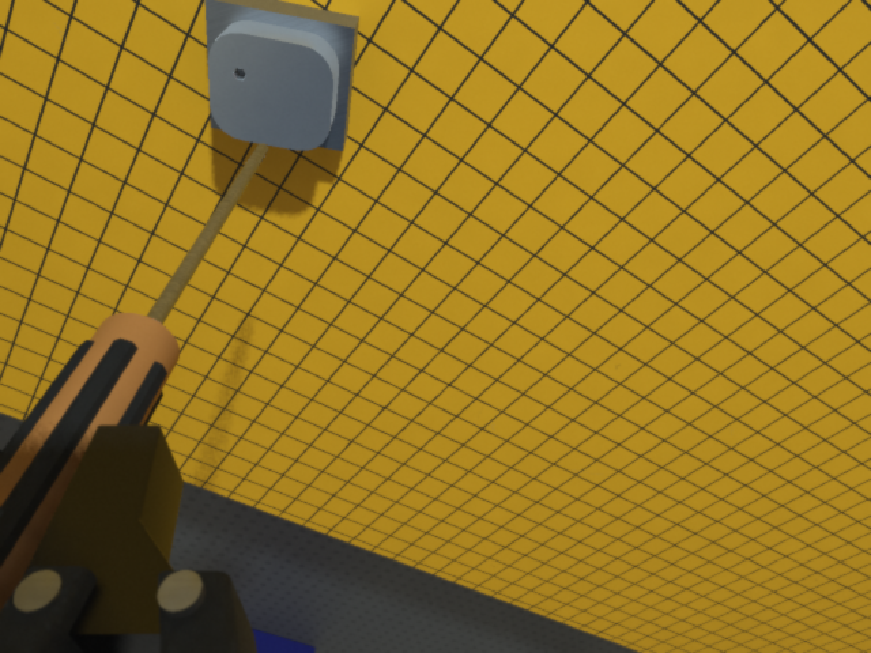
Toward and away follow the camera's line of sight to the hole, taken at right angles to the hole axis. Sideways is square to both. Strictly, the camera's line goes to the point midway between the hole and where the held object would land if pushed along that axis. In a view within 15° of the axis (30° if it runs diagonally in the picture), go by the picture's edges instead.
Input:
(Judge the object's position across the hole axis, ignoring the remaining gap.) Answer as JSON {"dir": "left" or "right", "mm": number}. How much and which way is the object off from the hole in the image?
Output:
{"dir": "right", "mm": 16}

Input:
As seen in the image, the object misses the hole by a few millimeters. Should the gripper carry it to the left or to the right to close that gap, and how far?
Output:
To the left, 16 mm

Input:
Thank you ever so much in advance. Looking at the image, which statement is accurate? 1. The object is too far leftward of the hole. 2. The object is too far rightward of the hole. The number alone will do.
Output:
2

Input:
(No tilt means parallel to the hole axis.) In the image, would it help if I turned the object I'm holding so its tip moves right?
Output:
No

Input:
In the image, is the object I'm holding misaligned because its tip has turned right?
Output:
Yes
